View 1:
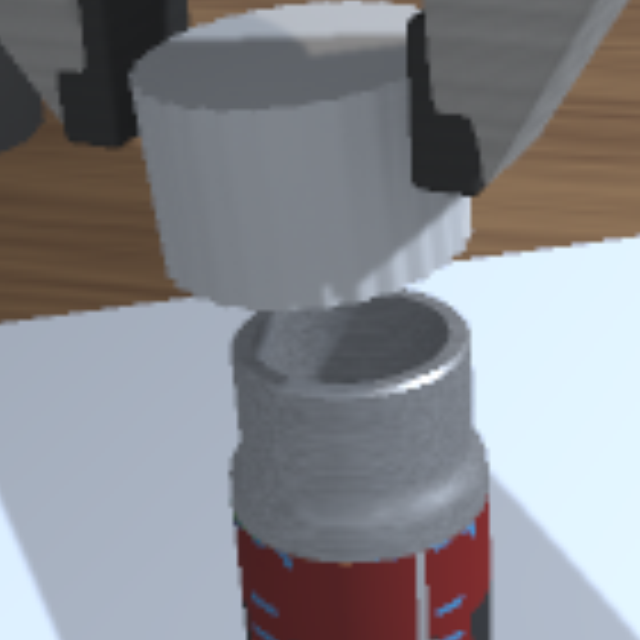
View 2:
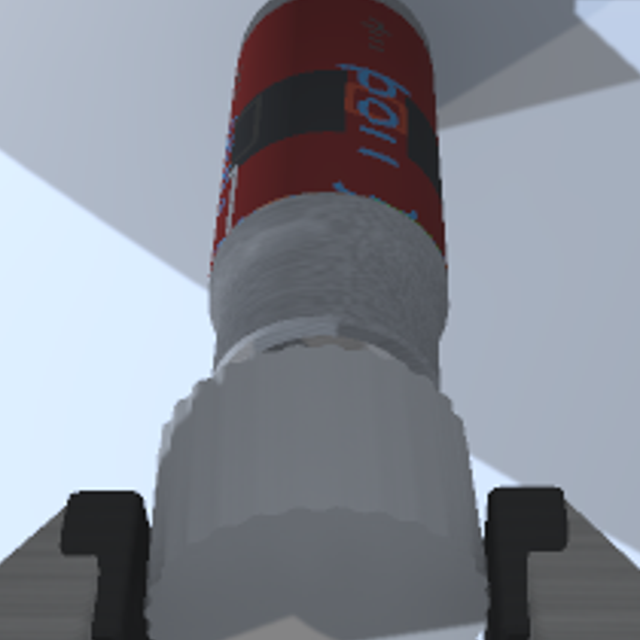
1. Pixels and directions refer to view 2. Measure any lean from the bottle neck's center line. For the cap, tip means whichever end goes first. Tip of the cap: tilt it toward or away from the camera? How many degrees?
Toward, 2°
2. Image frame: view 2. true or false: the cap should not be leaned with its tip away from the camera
true
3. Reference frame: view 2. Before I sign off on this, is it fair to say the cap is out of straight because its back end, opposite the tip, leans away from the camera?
No
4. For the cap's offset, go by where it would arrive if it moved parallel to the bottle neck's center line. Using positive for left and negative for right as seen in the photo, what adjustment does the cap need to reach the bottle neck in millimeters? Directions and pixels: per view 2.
-1.0 mm
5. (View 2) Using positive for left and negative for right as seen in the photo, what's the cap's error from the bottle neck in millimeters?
+1.0 mm
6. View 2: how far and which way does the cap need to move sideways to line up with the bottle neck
1.0 mm right
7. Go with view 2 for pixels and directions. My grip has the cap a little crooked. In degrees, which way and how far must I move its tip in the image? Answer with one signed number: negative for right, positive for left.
-3°
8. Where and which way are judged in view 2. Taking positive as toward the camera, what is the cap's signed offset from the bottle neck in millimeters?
+6.4 mm
